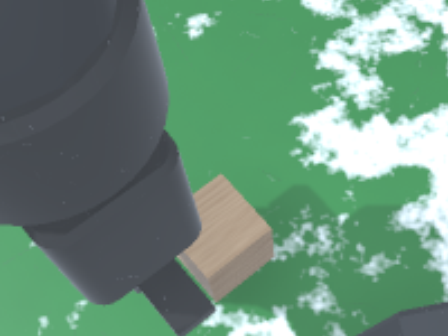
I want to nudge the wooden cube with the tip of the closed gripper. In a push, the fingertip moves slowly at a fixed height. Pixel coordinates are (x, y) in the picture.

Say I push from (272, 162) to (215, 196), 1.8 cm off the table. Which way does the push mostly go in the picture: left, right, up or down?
left

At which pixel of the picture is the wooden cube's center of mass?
(218, 239)

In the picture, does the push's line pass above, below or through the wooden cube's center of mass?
Above it

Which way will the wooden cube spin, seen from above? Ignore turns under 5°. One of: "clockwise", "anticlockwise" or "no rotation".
anticlockwise
